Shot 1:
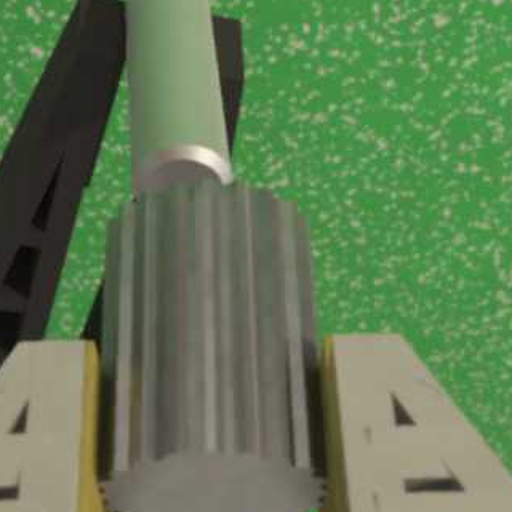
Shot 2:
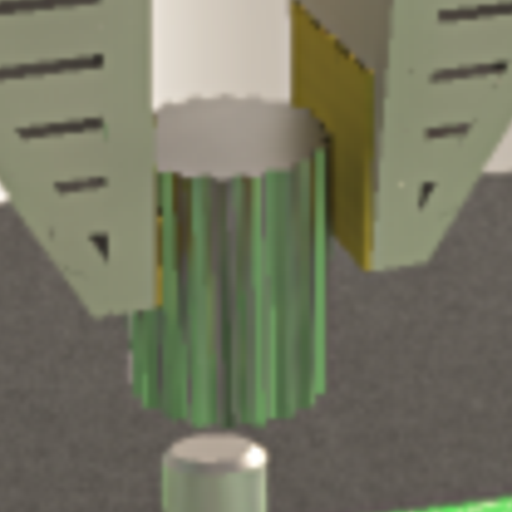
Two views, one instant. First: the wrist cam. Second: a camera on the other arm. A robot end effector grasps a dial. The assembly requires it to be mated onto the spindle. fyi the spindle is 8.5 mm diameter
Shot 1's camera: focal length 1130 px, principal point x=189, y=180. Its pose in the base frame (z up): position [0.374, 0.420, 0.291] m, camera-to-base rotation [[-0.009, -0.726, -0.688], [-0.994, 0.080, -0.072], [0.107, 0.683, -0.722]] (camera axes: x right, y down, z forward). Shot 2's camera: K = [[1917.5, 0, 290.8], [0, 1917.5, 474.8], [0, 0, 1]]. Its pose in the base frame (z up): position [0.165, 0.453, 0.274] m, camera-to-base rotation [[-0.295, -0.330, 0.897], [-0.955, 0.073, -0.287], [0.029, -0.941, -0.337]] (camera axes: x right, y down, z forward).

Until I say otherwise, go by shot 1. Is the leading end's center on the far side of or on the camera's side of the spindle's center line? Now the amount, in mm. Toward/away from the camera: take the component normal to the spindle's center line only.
0 mm
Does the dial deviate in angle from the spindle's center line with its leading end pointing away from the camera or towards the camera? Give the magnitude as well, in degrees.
13° towards
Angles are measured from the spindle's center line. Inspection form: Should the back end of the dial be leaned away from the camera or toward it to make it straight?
The back end should be leaned 13° toward the camera.
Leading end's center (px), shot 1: x=208, y=236
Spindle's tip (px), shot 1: x=182, y=189
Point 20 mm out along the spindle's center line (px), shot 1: x=197, y=383
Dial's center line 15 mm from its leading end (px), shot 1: x=211, y=413
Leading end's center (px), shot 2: x=230, y=376
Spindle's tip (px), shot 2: x=212, y=448
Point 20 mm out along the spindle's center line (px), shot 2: x=203, y=206
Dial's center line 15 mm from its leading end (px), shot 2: x=225, y=207
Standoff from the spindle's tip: 6 mm
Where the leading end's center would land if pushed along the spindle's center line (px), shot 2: x=232, y=444
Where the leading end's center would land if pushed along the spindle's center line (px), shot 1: x=203, y=186
